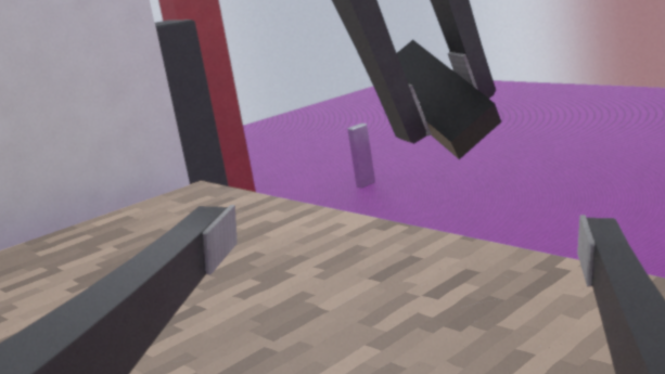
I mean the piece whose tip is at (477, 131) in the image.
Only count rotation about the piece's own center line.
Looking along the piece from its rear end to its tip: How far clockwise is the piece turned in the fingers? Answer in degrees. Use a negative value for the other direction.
+16
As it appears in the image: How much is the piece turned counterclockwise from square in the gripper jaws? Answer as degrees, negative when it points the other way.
+16
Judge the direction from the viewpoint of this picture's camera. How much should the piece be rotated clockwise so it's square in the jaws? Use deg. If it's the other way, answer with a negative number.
+16
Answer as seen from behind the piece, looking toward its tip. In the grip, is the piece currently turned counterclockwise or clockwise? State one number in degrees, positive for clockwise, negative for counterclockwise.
+16
